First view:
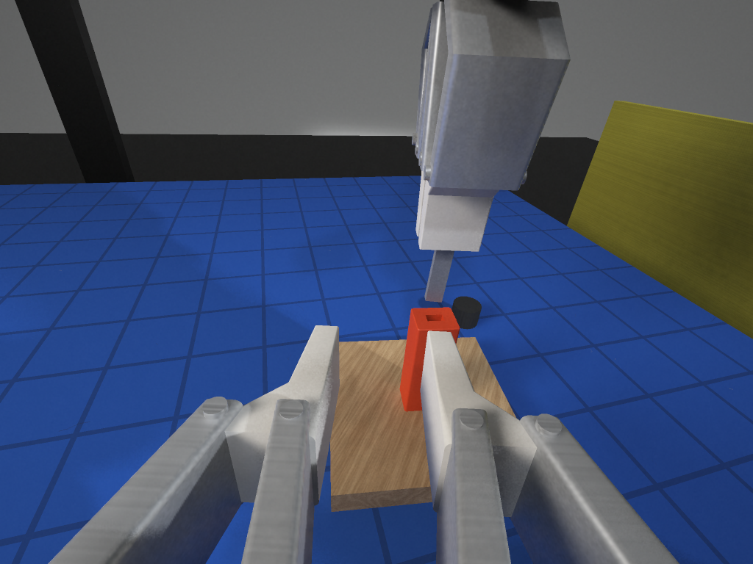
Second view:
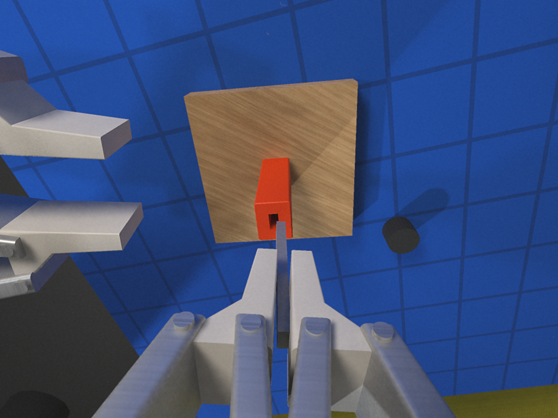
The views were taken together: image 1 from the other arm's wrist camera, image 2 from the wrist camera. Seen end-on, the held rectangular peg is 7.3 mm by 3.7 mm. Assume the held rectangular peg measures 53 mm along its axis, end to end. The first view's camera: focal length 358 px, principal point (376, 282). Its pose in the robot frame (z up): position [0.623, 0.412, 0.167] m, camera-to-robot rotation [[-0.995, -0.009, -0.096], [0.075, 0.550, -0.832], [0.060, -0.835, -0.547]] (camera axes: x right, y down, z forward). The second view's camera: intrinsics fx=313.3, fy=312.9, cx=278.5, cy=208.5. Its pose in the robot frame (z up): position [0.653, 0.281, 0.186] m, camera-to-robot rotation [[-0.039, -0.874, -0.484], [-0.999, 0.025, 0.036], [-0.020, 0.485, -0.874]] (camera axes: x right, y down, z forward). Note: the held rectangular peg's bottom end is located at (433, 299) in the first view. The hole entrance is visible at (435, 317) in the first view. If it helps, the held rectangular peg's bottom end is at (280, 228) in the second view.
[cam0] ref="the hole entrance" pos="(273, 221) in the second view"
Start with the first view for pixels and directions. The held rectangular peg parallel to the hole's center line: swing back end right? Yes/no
No
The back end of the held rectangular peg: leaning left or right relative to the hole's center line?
Right
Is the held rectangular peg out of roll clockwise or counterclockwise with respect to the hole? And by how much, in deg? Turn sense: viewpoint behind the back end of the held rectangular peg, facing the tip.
7 degrees clockwise
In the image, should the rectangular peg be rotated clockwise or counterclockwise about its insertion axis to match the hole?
counterclockwise
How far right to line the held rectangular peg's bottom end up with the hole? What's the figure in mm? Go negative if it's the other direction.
2.3
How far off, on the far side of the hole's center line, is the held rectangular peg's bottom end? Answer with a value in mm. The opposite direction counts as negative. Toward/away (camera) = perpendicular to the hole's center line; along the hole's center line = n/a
2.5
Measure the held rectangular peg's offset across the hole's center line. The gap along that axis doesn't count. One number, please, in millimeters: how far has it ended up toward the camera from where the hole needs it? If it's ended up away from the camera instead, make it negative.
-2.5 mm
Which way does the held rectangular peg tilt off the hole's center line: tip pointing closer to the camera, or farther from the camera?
Closer
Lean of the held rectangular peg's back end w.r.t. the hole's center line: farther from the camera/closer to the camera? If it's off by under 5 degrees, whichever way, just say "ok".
ok
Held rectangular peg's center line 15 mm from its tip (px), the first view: (439, 270)
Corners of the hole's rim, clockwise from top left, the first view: (425, 315), (442, 314), (444, 320), (427, 321)
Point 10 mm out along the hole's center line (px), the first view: (438, 299)
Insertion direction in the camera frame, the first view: [-0.06, 0.83, 0.55]
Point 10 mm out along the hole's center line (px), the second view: (273, 234)
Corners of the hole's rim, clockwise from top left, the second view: (268, 214), (277, 213), (279, 228), (270, 229)
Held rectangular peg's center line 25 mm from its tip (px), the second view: (281, 270)
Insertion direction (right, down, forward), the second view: [0.02, -0.49, 0.87]
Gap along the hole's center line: 8.1 mm
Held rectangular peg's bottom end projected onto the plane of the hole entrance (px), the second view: (280, 218)
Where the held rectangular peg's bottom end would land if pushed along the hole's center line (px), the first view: (430, 313)
